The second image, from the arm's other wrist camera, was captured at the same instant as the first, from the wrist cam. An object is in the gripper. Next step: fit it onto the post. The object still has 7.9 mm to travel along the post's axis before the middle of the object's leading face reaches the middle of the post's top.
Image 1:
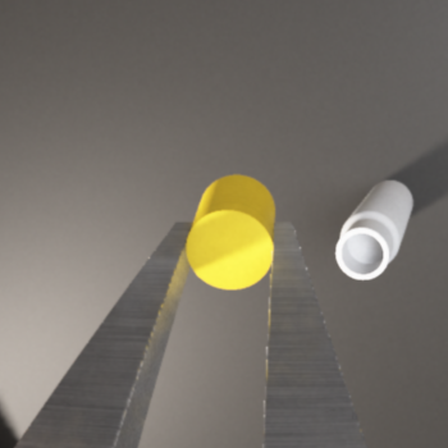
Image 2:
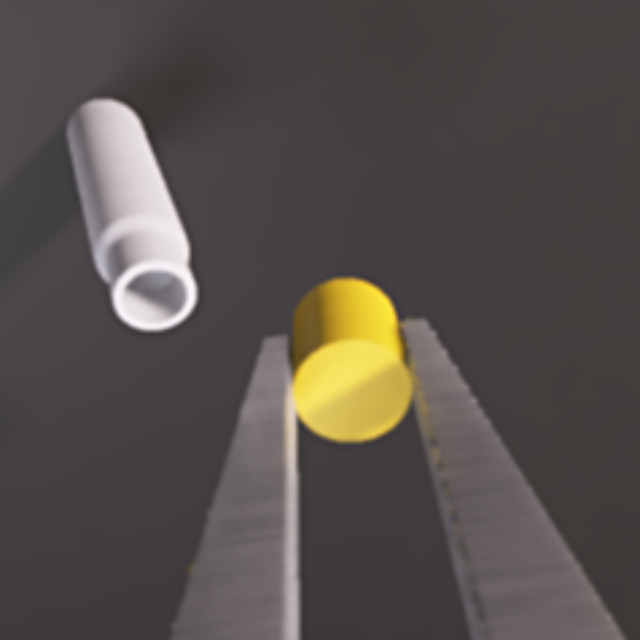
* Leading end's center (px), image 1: (237, 210)
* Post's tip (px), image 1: (362, 254)
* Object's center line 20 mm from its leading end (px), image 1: (231, 242)
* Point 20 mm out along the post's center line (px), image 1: (350, 276)
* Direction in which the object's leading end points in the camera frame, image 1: [-0.04, -0.34, 0.94]
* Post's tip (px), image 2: (155, 297)
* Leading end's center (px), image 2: (344, 325)
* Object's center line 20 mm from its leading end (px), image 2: (351, 378)
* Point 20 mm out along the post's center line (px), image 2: (175, 361)
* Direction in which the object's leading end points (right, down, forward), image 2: [-0.13, -0.50, 0.86]
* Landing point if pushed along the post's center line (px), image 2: (331, 304)
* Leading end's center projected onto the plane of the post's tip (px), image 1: (247, 204)
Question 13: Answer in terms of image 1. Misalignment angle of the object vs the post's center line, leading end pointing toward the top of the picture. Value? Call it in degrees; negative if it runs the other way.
10
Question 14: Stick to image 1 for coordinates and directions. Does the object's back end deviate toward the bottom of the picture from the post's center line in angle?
Yes
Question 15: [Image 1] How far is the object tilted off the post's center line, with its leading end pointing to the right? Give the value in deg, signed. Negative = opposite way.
-14
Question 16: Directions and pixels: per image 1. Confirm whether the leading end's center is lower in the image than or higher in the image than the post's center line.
Higher
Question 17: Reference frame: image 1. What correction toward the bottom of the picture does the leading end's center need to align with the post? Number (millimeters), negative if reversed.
12.1
